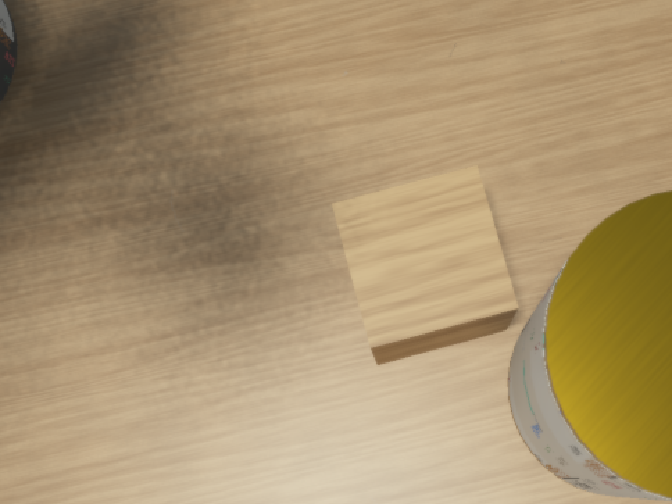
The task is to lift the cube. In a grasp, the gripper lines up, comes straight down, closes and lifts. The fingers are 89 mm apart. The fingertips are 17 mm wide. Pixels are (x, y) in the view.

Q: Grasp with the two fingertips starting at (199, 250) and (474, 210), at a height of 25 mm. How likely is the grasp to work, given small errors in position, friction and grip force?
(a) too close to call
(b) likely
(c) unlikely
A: c
